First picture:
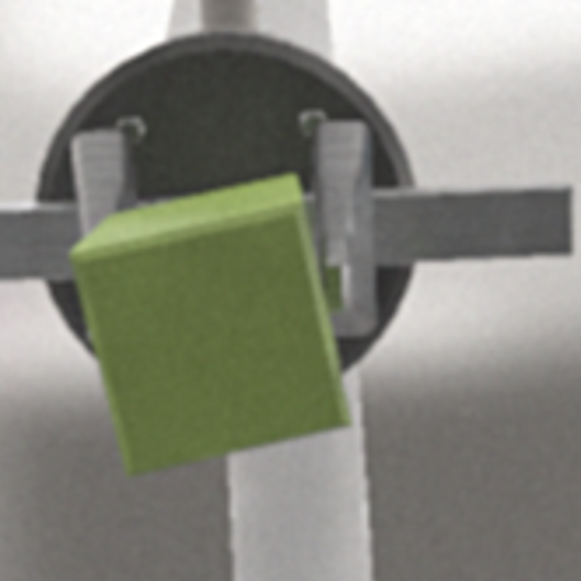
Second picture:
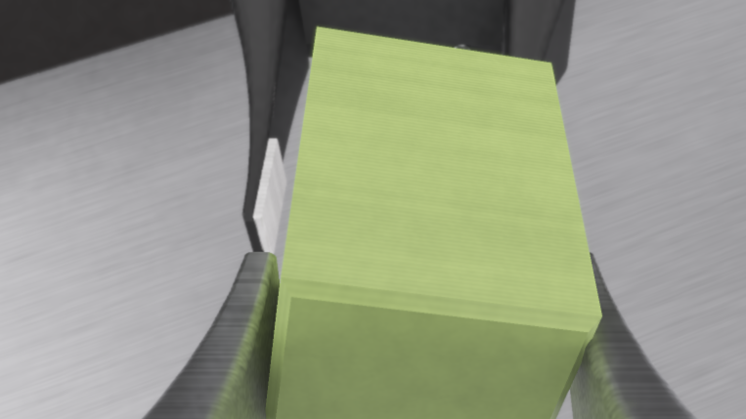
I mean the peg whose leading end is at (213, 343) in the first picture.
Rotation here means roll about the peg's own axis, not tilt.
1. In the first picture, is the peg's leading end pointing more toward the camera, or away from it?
toward
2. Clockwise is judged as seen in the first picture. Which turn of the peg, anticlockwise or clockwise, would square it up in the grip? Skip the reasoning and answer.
clockwise
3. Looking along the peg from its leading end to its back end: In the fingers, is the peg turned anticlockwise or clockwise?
anticlockwise
